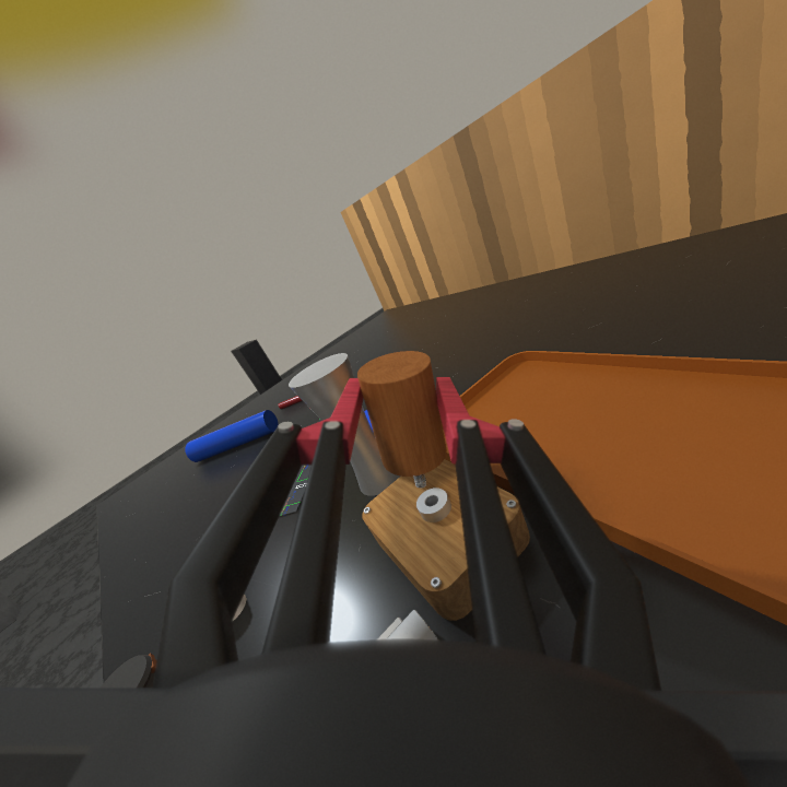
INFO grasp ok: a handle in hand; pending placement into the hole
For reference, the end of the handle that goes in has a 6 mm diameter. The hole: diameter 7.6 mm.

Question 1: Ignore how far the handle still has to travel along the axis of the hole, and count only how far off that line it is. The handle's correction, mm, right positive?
1.0 mm

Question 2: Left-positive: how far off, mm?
1.0 mm

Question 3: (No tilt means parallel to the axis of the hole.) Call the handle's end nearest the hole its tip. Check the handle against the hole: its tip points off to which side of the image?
Left

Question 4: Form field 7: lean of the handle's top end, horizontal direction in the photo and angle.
Right, 10°

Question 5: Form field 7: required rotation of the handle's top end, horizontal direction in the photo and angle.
Left, 10°

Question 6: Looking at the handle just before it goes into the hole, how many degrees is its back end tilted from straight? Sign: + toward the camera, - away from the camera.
+5°

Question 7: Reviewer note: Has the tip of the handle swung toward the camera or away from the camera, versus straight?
The tip has swung 5° away from the camera.

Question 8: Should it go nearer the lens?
No

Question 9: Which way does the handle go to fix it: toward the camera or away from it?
Away from the camera, 1.8 mm.
